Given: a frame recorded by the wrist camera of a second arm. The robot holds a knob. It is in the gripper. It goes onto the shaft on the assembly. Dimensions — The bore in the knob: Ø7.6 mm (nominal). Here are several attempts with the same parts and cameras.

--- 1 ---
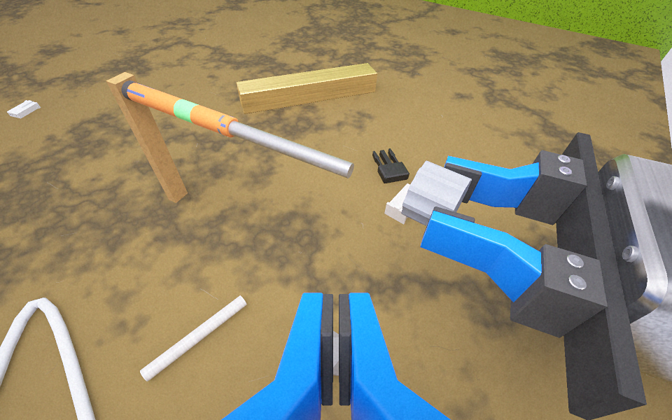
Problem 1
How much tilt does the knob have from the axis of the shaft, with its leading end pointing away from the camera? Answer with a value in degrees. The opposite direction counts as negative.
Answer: 5.0
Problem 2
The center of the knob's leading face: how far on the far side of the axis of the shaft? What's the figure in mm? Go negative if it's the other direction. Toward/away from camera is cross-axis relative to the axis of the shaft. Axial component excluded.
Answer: 2.9
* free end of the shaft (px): (350, 170)

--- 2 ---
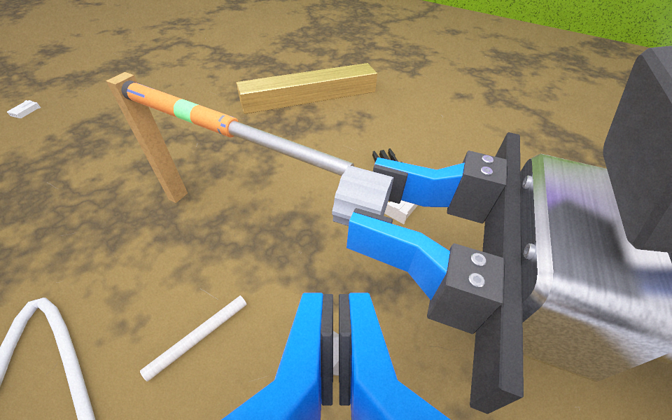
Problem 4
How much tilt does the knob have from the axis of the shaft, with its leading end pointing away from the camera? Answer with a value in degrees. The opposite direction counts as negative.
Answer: -5.4
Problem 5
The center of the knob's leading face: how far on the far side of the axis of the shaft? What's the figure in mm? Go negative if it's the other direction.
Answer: -6.4
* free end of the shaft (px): (350, 170)

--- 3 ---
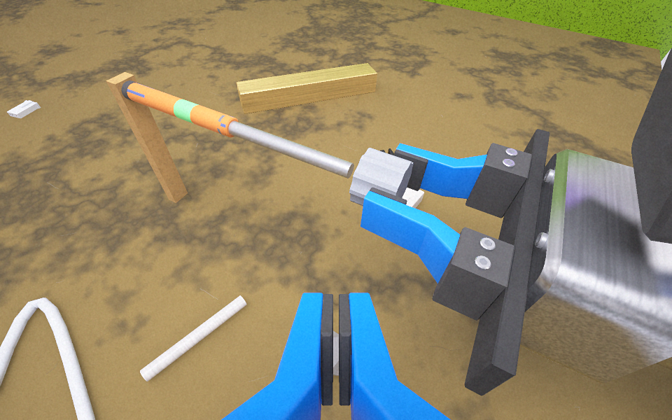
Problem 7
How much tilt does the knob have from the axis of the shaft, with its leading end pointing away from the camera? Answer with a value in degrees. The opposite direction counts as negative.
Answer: 0.0
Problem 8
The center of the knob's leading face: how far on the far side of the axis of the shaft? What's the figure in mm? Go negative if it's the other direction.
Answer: 0.0
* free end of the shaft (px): (350, 170)

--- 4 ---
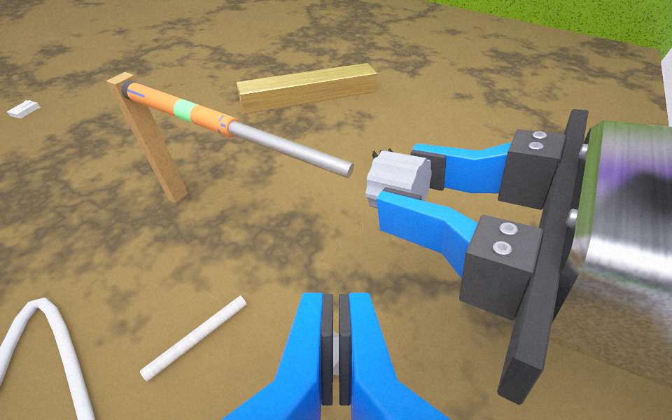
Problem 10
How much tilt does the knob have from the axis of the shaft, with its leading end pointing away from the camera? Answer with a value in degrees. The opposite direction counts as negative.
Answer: 11.9
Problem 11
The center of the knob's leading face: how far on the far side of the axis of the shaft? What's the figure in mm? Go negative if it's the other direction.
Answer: 0.9
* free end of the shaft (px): (350, 170)

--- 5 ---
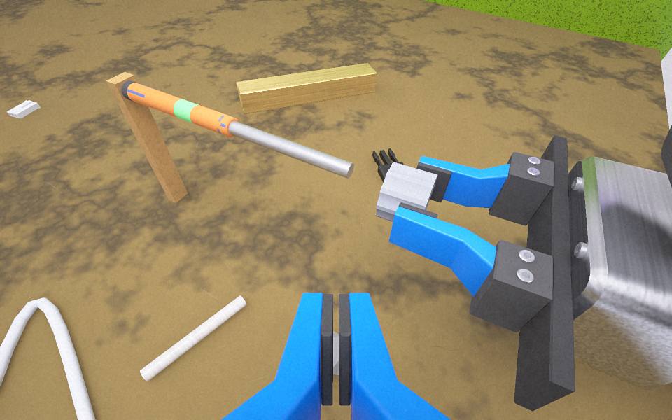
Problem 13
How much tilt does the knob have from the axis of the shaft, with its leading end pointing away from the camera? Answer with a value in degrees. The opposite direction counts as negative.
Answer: -1.1
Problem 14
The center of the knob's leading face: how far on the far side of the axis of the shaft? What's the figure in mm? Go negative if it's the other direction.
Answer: 2.9
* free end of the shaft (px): (350, 170)

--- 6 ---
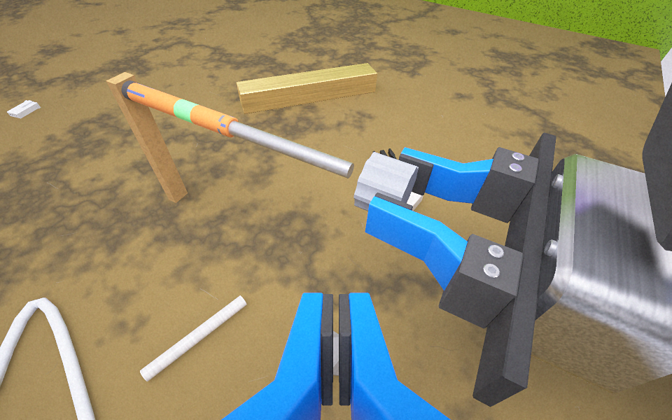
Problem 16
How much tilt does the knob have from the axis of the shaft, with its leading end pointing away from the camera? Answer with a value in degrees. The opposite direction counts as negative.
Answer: 0.0
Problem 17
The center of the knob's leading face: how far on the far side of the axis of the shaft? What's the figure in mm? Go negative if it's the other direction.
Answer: -1.2
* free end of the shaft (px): (350, 170)

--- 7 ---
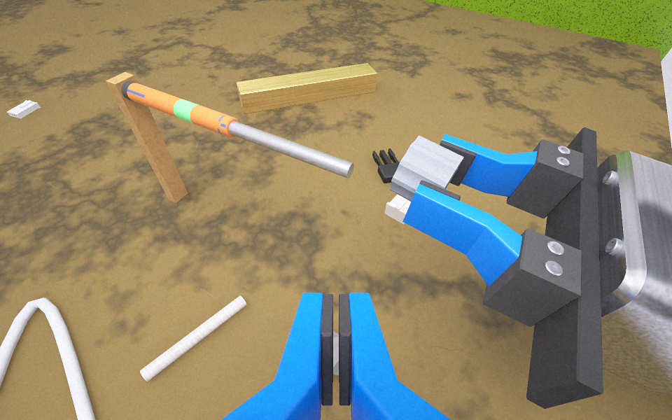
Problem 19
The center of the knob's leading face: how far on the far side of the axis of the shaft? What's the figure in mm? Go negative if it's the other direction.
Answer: -3.0
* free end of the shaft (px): (350, 170)

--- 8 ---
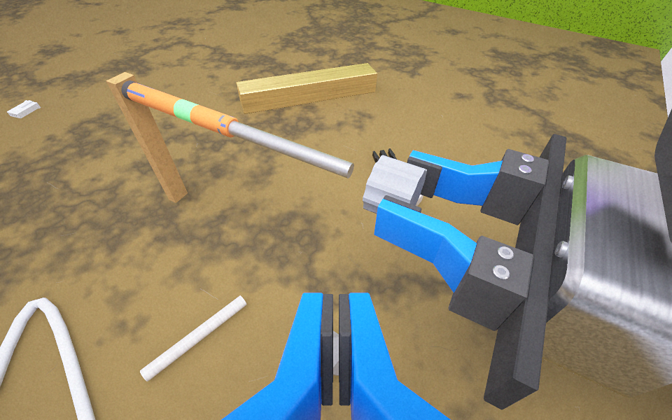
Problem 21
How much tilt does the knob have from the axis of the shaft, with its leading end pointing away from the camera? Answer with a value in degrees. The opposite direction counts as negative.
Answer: 1.8
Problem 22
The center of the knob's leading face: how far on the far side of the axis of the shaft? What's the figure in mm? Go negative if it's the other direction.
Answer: 1.1
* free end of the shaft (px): (350, 170)
